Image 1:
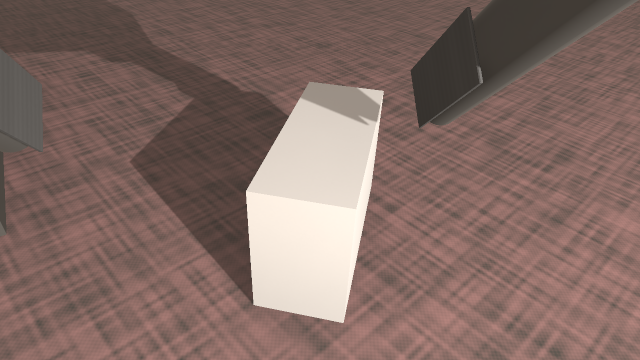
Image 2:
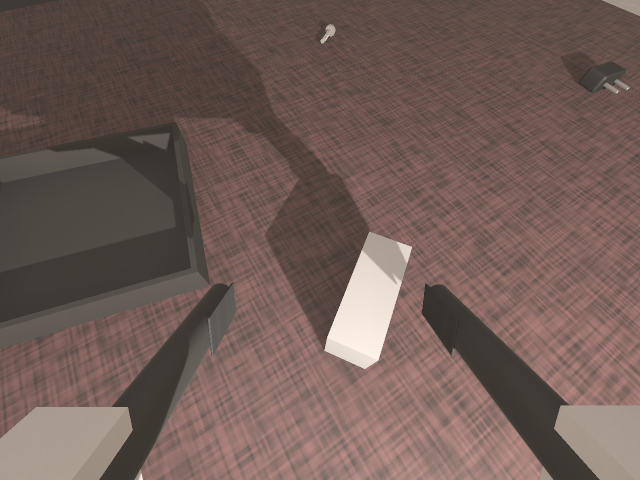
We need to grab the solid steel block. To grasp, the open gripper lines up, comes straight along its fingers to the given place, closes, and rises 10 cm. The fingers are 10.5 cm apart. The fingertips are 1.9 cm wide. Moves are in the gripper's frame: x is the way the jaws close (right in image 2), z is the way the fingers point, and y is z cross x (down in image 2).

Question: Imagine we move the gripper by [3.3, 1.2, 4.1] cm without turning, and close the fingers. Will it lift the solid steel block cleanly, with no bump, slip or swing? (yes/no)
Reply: yes
